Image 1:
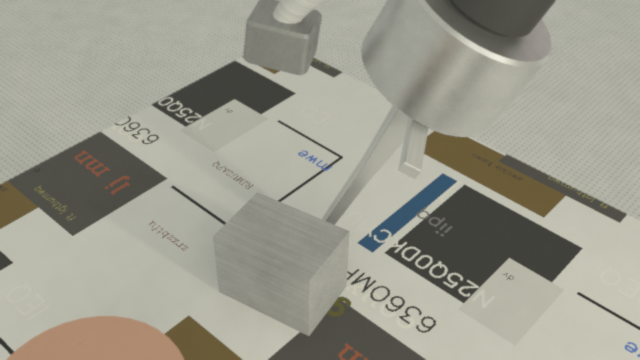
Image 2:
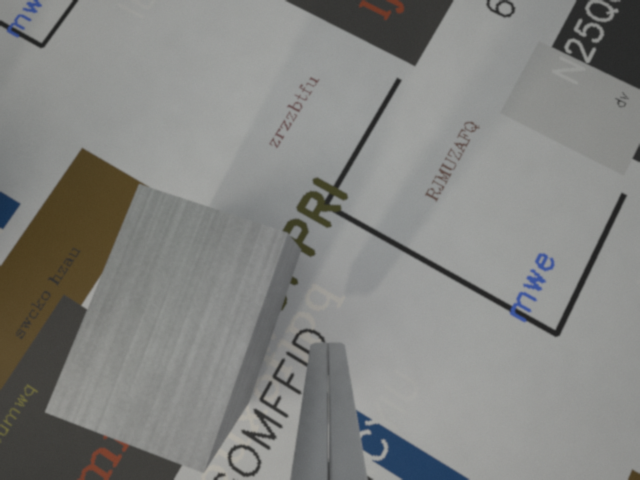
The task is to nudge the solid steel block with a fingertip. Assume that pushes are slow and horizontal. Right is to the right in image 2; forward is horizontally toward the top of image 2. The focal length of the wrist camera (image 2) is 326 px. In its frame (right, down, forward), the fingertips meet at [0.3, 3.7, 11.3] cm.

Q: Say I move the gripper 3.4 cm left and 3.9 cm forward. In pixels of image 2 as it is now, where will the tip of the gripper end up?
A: [234, 236]

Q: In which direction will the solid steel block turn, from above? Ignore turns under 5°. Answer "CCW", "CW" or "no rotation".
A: CCW
